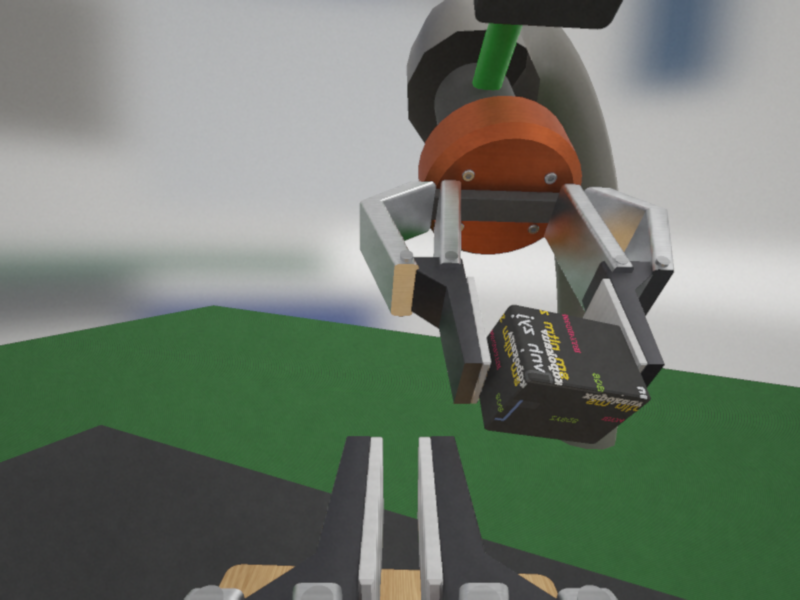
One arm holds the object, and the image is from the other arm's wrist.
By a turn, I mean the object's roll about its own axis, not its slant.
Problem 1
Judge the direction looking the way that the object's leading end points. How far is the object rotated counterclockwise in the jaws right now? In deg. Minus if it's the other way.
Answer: 14

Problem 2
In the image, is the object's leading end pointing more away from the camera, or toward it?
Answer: toward
